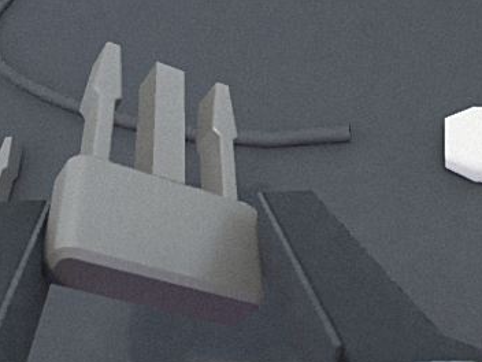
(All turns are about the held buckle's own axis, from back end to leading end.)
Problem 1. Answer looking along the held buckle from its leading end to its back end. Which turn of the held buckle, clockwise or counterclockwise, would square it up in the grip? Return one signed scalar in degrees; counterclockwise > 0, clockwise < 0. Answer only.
-27
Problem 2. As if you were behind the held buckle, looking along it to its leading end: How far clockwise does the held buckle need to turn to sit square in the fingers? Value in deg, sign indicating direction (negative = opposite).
-27
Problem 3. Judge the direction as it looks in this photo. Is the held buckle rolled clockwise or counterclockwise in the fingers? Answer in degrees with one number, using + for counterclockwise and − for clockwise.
-27
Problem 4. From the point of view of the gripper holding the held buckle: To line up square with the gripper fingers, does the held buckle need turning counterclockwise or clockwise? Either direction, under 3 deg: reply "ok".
counterclockwise
